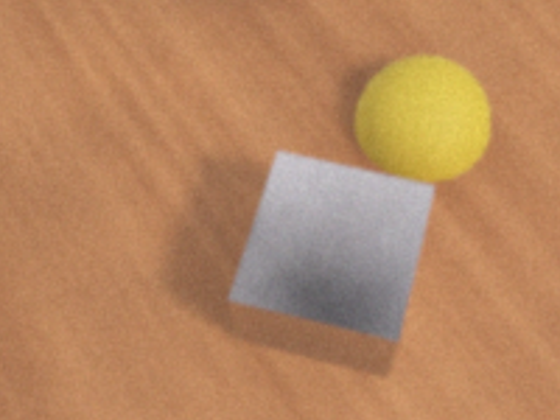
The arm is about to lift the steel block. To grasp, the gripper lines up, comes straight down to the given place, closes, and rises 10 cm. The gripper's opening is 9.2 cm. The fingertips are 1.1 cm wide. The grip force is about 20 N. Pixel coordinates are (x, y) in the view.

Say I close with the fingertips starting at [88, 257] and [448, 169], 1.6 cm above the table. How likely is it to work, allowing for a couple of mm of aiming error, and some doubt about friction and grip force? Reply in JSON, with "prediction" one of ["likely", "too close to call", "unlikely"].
{"prediction": "unlikely"}
